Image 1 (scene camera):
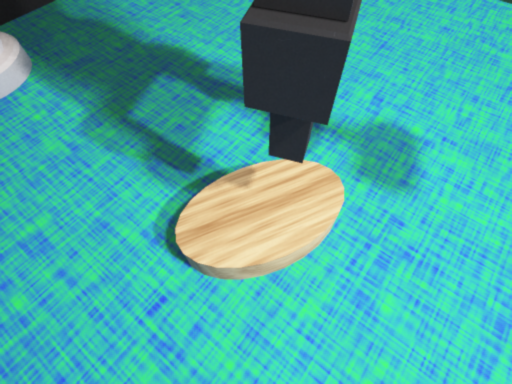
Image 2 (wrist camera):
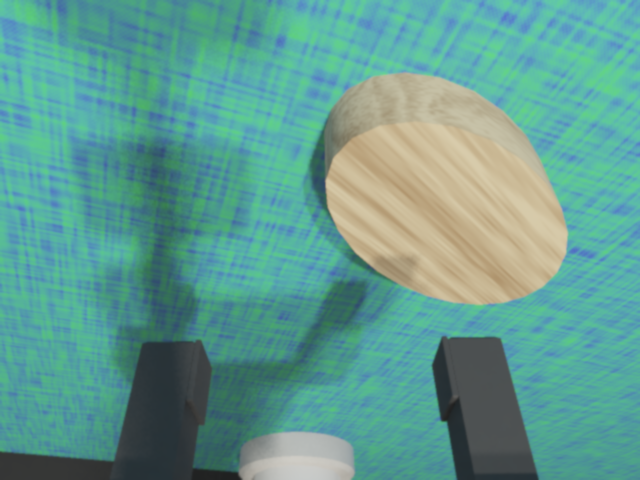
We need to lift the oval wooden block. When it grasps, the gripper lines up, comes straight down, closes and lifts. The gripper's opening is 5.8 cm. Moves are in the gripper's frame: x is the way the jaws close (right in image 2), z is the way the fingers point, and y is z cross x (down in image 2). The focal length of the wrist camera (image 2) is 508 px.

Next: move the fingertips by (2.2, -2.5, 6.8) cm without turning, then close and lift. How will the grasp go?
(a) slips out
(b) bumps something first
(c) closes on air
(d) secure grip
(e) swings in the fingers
b
